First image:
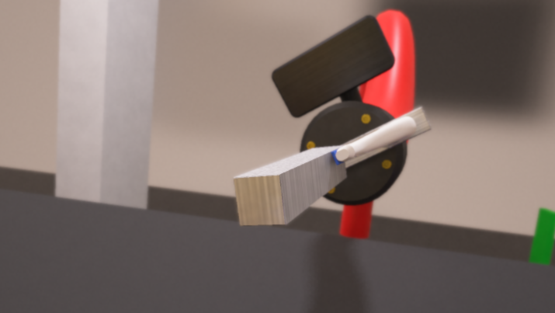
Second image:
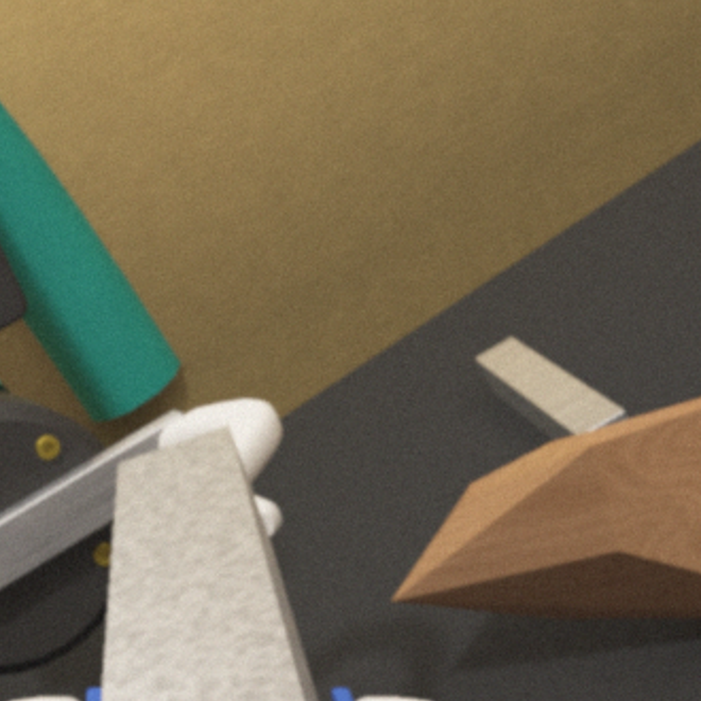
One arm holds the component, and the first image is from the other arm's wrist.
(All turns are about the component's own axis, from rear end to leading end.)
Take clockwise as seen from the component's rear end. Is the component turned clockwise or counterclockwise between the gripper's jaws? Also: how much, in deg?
20.2° counterclockwise
